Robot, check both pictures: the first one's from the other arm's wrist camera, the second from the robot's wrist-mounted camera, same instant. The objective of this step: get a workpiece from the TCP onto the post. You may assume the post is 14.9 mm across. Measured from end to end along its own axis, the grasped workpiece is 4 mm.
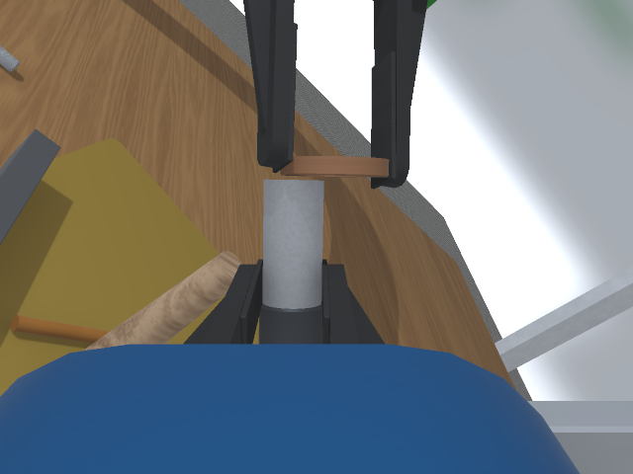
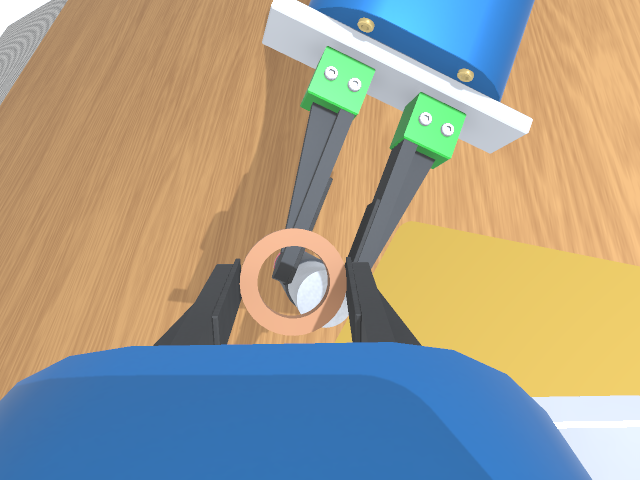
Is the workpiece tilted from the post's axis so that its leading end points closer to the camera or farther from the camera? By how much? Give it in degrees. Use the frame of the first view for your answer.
0°
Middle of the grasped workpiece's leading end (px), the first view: [334, 176]
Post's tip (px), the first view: [293, 180]
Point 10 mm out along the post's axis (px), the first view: [294, 139]
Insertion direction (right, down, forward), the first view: [-0.02, 1.00, 0.09]
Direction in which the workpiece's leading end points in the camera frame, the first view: [-0.02, 1.00, 0.09]
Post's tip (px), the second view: [325, 298]
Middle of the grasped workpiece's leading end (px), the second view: [292, 280]
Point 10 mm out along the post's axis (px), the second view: [331, 304]
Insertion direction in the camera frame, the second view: [-0.13, -0.04, 0.99]
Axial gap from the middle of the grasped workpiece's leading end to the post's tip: 1.1 mm
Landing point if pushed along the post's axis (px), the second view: [292, 279]
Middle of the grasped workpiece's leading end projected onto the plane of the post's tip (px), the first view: [334, 180]
